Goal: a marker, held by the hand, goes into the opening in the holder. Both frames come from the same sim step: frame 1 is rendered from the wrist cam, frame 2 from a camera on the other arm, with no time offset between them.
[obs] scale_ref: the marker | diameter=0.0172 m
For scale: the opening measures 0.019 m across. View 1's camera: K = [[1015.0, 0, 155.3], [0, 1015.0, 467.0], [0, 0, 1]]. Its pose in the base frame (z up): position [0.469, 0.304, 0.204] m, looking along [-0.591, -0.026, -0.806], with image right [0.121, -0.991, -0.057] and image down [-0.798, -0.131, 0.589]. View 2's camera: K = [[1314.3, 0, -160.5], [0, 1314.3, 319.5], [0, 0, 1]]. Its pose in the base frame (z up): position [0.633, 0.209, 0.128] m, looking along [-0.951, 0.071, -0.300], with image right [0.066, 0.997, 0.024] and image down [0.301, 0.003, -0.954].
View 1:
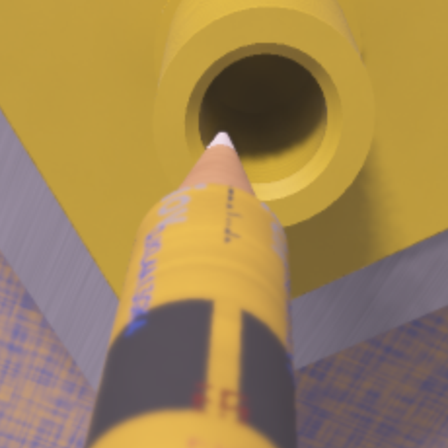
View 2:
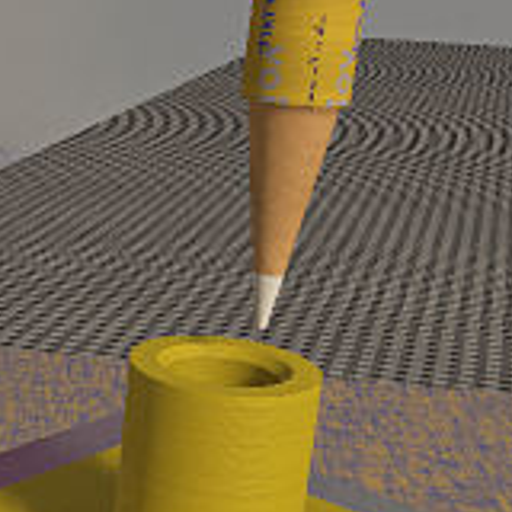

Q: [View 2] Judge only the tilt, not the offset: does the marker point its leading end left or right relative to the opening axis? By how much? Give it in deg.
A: Left, 1°

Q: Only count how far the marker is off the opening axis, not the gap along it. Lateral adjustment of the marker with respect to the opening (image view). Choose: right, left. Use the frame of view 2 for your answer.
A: Left

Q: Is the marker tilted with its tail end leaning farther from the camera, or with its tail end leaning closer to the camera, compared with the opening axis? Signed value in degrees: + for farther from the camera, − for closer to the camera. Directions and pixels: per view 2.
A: 1

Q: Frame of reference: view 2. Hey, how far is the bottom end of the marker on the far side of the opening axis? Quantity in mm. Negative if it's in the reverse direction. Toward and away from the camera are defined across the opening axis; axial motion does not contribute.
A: 3

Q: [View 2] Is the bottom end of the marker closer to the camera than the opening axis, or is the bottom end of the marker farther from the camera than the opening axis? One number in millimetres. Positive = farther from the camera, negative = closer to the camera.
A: 3
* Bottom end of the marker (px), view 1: (222, 138)
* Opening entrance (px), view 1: (263, 125)
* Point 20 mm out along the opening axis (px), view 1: (267, 174)
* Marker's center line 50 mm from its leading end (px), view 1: (205, 305)
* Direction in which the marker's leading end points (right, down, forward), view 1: [0.09, -0.60, 0.80]
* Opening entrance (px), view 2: (224, 364)
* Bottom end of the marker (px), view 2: (260, 327)
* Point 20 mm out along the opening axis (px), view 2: (237, 252)
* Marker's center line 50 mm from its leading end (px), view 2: (304, 31)
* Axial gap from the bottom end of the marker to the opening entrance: 7 mm
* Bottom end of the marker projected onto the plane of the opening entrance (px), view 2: (255, 363)
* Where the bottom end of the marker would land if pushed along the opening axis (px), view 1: (222, 123)

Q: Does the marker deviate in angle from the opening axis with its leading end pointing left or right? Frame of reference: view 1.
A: Right

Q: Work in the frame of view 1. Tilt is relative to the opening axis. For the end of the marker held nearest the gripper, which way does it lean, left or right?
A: left
